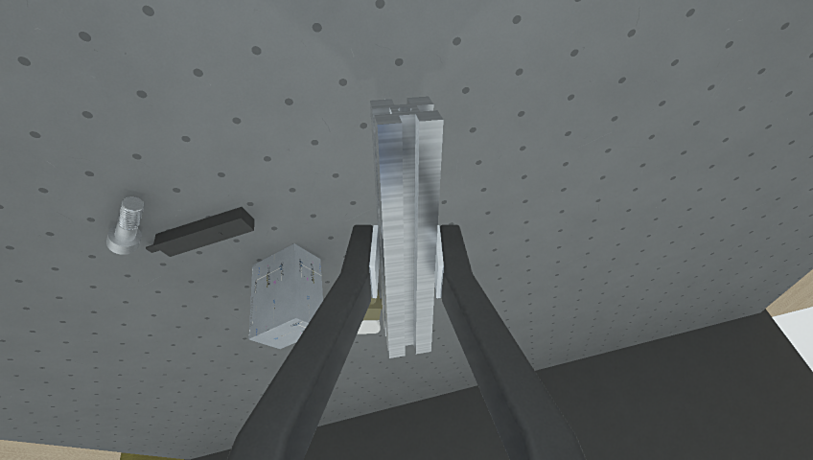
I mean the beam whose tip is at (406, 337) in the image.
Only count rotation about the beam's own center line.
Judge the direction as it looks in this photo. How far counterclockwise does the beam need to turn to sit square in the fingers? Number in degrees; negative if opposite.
-10
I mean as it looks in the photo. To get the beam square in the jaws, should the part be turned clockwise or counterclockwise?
Clockwise
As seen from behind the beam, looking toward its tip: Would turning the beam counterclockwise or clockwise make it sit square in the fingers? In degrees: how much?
Clockwise, 10 deg
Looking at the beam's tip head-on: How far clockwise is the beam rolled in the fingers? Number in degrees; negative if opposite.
10
